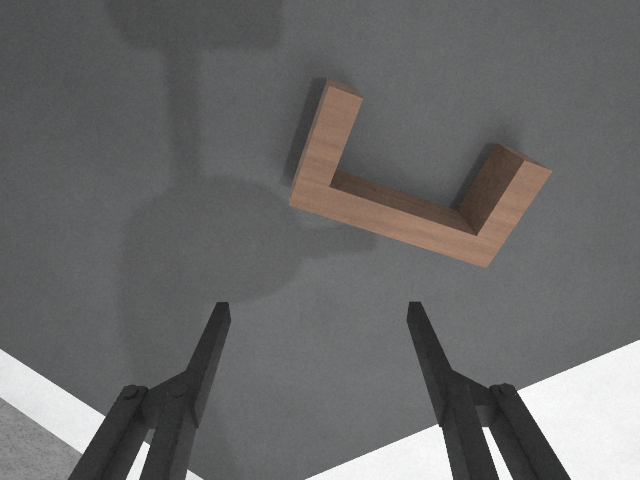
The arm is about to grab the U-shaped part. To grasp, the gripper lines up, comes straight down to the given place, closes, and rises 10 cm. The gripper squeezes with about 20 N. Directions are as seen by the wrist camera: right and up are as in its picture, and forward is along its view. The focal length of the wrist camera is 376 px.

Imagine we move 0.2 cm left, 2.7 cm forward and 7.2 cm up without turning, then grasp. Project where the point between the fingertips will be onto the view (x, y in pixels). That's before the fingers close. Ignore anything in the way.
(315, 156)

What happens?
It's held firmly, and lifts cleanly.

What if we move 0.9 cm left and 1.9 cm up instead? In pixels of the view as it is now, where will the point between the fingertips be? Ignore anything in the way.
(298, 268)
